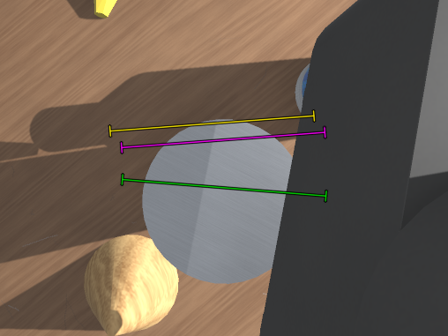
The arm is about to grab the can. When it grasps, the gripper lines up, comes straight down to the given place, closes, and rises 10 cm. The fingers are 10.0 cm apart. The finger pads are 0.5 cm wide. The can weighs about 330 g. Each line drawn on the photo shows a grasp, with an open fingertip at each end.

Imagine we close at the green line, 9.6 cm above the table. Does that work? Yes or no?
Yes
